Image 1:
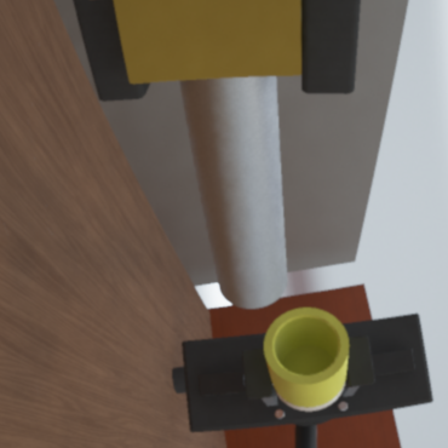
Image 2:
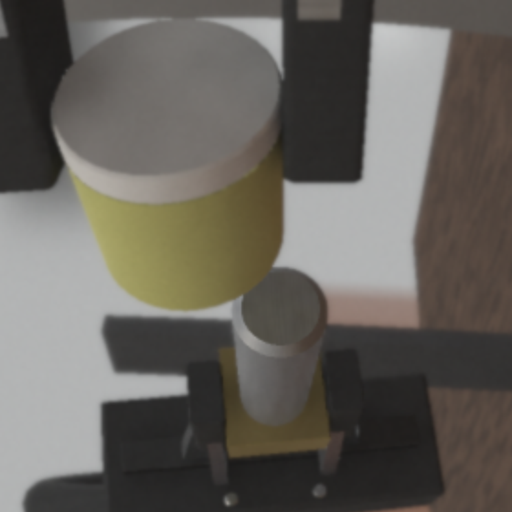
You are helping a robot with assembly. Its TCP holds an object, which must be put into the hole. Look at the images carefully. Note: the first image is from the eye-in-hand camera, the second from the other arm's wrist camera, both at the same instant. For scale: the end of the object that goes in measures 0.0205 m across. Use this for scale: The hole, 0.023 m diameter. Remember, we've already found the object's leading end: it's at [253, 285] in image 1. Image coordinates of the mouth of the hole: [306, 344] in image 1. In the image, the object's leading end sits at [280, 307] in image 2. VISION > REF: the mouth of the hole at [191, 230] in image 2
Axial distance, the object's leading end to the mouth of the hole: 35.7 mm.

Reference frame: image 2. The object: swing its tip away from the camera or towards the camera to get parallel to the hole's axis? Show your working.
Tip at [280, 307]
50 mm back along its center line: [275, 371]
If it were straight, that would be at [282, 397]
The difference has a component of 25.8 px away from the camera
At about 3.39 px/mm, that's 25.8 / 3.39 = 7.6 mm
Its tail end leans asin(7.6 / 50) = 9° that way, so its tip points towards the camera
So: away
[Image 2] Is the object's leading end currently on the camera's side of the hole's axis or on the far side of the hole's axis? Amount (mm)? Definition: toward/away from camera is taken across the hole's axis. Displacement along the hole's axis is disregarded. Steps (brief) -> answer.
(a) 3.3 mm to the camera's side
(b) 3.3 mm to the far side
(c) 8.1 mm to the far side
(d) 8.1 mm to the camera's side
Image 2: tip at [280, 307], hole at [191, 230]
Image 1: tip at [253, 285], hole at [306, 344]
Let g be the gap along the axis, d the offset away from image 2's camera, and s the offset to the right in image 2
s ≈ 14.7 mm
In image 2 it looks 19.3 mm out along the axis: 0.58 g - 0.81 d + 0.08 s = 19.3
In image 1 it looks 18.7 mm out along the axis: 0.41 g + 0.91 d + 0.07 s = 18.7
Solving: g = 35.8 mm, d = 3.3 mm
So: b
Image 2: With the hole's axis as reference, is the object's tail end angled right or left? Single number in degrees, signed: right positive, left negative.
-1
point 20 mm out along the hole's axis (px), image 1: [304, 319]
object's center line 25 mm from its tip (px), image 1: [245, 224]
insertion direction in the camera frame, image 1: [0.02, 0.63, 0.78]
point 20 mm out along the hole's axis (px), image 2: [203, 291]
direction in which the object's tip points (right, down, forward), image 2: [0.04, -0.24, -0.97]
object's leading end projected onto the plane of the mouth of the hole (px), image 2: [278, 204]
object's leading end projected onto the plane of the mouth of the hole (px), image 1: [265, 336]
